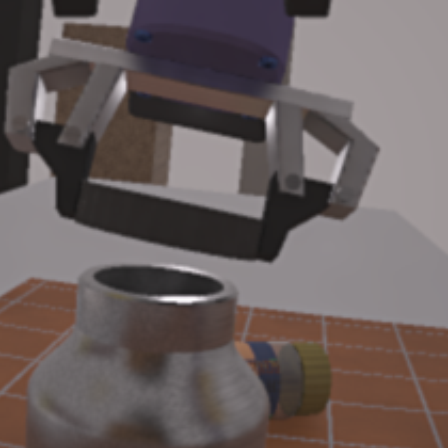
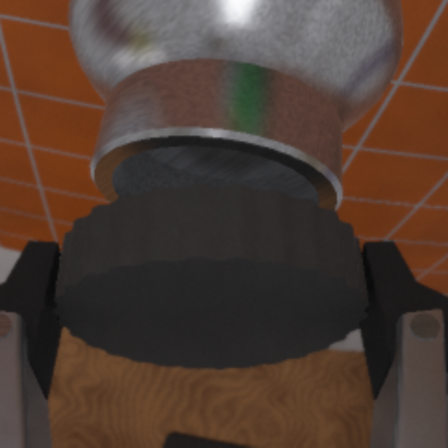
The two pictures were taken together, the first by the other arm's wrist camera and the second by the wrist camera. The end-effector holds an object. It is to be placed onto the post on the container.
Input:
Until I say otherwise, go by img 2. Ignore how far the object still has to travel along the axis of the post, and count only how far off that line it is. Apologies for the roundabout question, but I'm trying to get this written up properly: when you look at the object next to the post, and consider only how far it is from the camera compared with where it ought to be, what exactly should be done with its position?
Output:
Move it closer to the camera

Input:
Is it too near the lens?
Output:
No

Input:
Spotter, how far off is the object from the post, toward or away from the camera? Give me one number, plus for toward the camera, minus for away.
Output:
-2.3 mm

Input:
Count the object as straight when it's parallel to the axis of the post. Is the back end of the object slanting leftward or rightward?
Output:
It slants rightward.

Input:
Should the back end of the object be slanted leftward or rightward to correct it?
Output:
It should be slanted leftward.

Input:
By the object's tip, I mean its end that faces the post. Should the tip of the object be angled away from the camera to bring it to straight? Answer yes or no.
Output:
no

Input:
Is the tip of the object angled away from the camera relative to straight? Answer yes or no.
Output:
yes

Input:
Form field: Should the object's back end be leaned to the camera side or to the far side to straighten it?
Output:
The back end should be leaned 8° to the far side.

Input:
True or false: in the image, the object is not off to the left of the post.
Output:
True

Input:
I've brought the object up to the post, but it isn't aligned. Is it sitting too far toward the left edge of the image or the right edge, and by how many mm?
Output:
The right edge, 0.9 mm

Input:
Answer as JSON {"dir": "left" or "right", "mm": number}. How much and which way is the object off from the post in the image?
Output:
{"dir": "right", "mm": 0.9}
